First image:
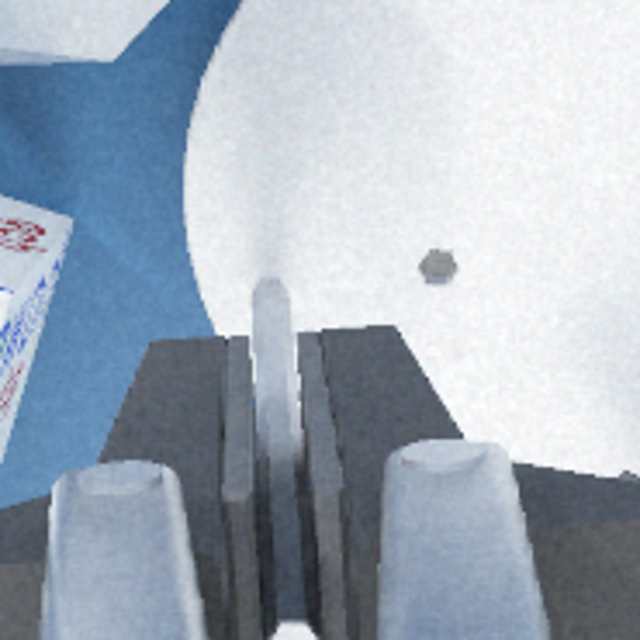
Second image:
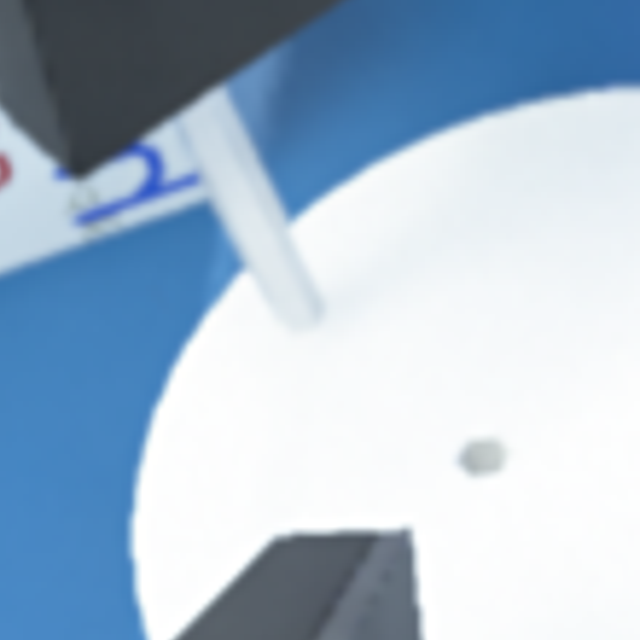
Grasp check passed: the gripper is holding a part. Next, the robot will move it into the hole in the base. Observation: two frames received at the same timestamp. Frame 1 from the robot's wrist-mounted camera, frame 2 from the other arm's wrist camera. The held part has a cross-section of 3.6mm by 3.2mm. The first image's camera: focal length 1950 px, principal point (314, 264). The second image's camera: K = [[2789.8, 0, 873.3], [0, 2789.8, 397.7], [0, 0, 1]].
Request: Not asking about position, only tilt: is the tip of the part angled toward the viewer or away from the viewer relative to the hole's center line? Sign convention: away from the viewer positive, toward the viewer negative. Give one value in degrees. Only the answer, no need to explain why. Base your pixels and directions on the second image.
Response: 7
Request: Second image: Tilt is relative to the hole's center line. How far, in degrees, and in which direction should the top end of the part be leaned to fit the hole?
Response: 5° to the right
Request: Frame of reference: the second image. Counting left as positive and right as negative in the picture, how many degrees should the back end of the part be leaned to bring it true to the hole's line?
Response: -5°
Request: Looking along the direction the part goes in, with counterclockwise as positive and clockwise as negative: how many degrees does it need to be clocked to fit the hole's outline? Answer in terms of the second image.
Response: -8°
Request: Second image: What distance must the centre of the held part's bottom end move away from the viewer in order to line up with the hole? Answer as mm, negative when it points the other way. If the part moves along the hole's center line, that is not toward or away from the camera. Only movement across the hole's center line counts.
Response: -13.7
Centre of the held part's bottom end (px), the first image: (270, 293)
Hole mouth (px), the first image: (438, 268)
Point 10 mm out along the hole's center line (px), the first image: (442, 290)
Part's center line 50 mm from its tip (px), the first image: (285, 523)
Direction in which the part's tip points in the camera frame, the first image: [-0.04, -0.32, 0.95]
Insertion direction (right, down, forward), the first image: [0.03, -0.20, 0.98]
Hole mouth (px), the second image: (483, 454)
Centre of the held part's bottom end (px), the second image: (301, 314)
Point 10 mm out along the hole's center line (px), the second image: (461, 362)
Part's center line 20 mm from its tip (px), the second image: (219, 150)
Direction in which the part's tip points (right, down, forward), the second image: [0.06, 0.46, 0.88]
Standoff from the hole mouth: 1.5 mm
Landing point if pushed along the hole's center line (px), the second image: (305, 328)
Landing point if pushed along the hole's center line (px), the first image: (270, 289)
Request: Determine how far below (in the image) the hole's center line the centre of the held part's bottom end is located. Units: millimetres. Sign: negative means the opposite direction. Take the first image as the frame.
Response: 2.2
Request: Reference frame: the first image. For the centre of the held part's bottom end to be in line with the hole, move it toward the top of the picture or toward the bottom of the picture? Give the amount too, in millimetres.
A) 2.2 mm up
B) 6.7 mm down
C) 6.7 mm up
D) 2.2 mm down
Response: A
